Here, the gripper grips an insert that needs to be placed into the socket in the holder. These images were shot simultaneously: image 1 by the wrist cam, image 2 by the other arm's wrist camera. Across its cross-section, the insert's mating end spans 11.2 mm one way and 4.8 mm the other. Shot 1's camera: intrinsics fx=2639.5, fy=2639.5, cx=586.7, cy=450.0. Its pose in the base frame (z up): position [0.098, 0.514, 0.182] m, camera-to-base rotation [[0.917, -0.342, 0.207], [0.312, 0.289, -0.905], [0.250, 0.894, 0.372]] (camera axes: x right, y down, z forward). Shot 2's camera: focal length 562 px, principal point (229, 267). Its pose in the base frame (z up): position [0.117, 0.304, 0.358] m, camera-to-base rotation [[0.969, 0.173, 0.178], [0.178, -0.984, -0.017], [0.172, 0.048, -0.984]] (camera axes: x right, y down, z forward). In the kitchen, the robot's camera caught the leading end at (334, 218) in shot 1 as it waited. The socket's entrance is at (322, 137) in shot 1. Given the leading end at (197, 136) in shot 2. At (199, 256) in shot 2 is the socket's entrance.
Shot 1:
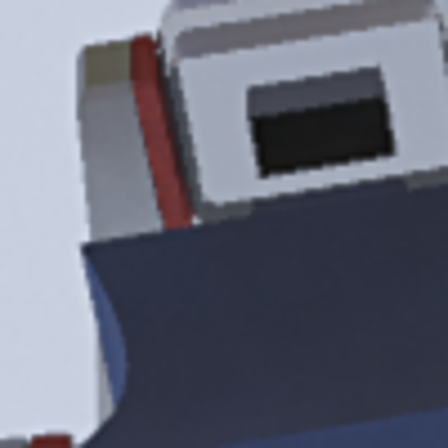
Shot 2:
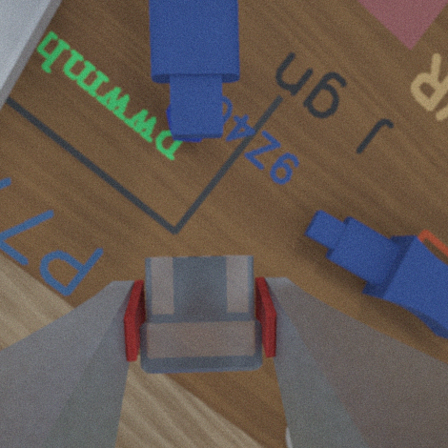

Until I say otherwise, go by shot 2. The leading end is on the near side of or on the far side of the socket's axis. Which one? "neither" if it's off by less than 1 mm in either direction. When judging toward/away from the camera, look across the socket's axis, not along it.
neither
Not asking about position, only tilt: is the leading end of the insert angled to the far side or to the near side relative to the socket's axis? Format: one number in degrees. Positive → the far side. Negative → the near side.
0
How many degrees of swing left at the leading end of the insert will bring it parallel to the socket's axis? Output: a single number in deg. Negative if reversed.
0
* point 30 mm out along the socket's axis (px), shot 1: (333, 229)
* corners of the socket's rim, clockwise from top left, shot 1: (247, 117), (387, 94), (397, 156), (258, 179)
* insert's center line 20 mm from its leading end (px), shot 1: (341, 294)
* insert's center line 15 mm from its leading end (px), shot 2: (195, 67)
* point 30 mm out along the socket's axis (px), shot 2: (196, 120)
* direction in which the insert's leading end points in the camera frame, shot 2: [0.03, 1.00, 0.03]
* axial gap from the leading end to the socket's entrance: 26.6 mm
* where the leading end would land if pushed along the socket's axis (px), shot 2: (200, 256)
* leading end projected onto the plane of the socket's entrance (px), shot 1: (324, 138)
